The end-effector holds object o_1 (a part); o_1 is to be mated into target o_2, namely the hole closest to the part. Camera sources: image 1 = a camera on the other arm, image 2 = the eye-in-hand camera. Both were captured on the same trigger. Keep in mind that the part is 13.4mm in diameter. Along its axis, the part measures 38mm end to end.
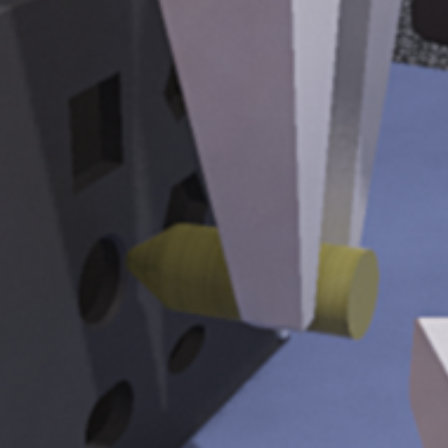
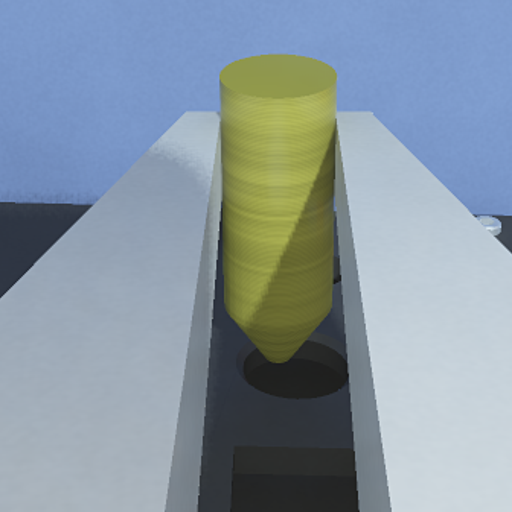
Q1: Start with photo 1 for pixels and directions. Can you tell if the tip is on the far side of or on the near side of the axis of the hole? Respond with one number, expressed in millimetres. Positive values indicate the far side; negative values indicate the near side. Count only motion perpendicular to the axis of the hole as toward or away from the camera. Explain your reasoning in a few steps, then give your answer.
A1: Photo 1: tip at (130, 259), hole at (103, 282)
Photo 2: tip at (278, 354), hole at (296, 362)
Let g be the gap along the axis, d the offset away from photo 1's camera, and s the offset downward in photo 1
s ≈ -4.3 mm
In photo 1 it looks 3.4 mm out along the axis: 0.88 g + 0.47 d + 0.01 s = 3.4
In photo 2 it looks -2.3 mm across the axis (right is positive): -0.9 d + 0.43 s = -2.3
Solving: g = 3.6 mm, d = 0.5 mm
Answer: 0.5
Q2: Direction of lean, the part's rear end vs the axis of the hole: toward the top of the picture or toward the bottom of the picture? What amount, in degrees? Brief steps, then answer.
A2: Tip at (130, 259)
30 mm back along its center line: (310, 286)
If it were straight, that would be at (308, 294)
The difference has a component of 8.4 px toward the top of the picture
At about 6.8 px/mm, that's 8.4 / 6.8 = 1.2 mm
Its rear end leans asin(1.2 / 30) = 2° that way, so its tip points toward the bottom of the picture
Answer: Up, 2°
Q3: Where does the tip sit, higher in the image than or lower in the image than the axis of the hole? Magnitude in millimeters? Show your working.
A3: Tip at (130, 259), hole at (103, 282)
Gap along the axis ≈ 3.6 mm
Pushed straight in, it lands at (110, 255)
Its miss has a component of 27.4 px toward the top of the picture
Scale that way ≈ 6.36 px/mm
Offset = 27.4 / 6.36 = 4.3 mm
Answer: Higher, 4.3 mm
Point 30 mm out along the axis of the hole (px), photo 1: (278, 318)
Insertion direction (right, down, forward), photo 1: [-0.87, -0.19, 0.45]
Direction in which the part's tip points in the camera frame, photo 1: [-0.89, -0.15, 0.44]
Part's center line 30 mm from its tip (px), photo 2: (278, 140)
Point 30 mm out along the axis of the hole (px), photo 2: (305, 153)
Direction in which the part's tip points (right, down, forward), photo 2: [0.00, 0.92, 0.40]
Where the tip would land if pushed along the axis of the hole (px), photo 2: (277, 378)
